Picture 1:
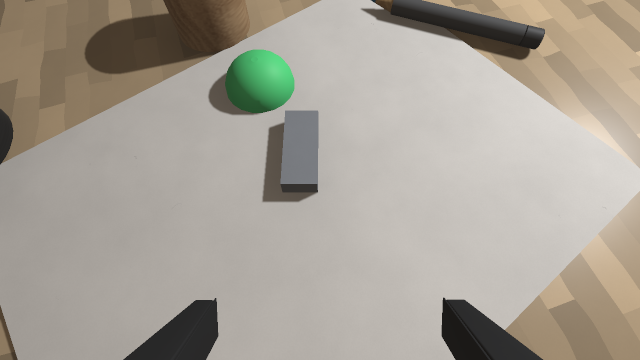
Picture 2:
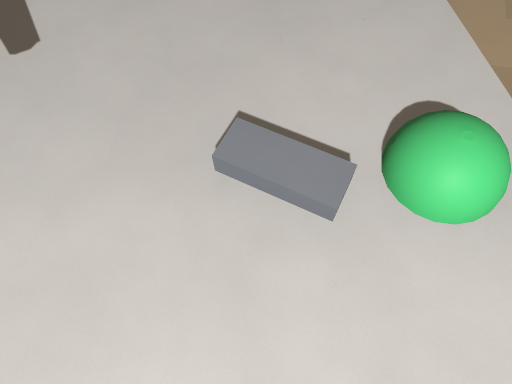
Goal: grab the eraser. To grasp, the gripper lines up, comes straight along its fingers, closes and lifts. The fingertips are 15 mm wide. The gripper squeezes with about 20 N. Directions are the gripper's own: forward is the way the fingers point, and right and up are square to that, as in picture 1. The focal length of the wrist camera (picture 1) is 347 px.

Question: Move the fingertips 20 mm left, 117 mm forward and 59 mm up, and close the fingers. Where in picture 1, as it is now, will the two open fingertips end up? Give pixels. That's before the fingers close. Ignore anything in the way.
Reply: (236, 145) and (356, 144)

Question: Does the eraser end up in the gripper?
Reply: Yes
